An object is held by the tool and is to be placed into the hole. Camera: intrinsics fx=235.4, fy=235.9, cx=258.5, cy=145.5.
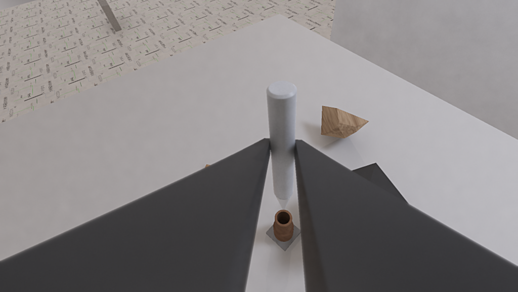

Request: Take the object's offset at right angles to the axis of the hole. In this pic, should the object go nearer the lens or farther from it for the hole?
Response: Farther
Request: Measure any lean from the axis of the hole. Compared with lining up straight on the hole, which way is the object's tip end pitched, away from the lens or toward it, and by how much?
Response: Toward the lens, 5°
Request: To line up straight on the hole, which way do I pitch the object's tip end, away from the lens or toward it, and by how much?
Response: Away from the lens, 5°
